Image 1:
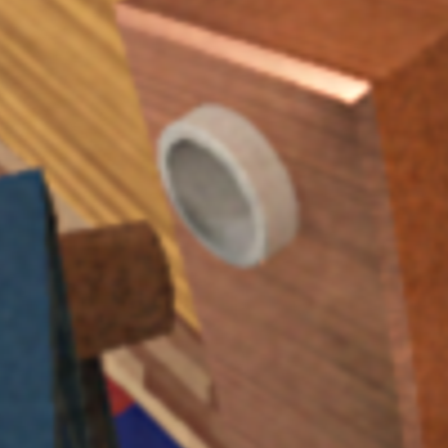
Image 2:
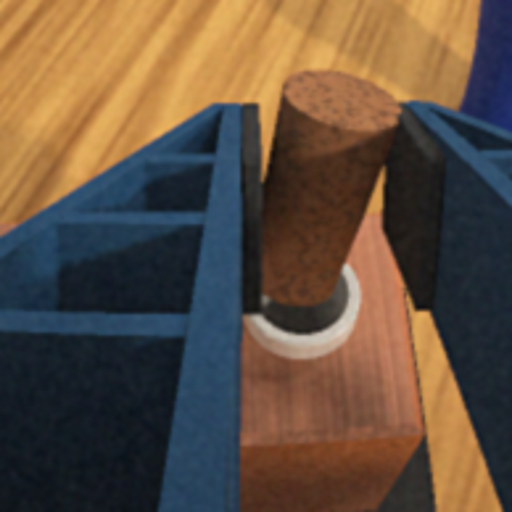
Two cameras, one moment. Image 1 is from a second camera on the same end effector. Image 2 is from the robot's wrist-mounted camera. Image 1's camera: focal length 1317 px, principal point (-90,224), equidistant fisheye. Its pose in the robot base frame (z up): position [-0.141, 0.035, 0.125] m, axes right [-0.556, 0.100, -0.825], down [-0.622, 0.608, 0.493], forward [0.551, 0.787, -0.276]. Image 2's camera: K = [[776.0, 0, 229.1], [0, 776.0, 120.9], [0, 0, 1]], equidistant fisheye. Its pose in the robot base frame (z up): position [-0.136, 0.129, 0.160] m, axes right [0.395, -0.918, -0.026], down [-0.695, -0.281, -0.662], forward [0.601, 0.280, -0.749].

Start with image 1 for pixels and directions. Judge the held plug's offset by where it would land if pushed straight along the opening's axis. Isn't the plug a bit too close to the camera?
Yes
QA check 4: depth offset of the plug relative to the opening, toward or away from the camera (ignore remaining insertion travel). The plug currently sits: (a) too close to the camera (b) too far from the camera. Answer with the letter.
a
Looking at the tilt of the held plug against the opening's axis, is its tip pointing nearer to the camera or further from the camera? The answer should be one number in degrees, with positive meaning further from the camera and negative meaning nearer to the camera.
-7
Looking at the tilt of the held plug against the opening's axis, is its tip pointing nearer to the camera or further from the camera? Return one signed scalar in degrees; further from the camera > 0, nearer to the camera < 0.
-7
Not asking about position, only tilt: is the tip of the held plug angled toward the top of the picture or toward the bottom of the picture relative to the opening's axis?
Down
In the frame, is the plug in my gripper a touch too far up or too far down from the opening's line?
down
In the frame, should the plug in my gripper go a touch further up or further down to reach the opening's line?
up
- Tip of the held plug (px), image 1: (155,277)
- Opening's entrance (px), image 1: (209,198)
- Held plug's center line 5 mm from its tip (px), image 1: (108,287)
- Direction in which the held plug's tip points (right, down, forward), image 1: [0.98, -0.20, 0.10]
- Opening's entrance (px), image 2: (301,292)
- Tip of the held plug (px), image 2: (291,275)
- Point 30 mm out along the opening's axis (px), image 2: (314,167)
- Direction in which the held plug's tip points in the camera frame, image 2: [-0.17, 0.85, 0.49]
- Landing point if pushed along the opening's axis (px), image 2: (288,312)
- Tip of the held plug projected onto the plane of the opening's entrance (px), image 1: (233,224)
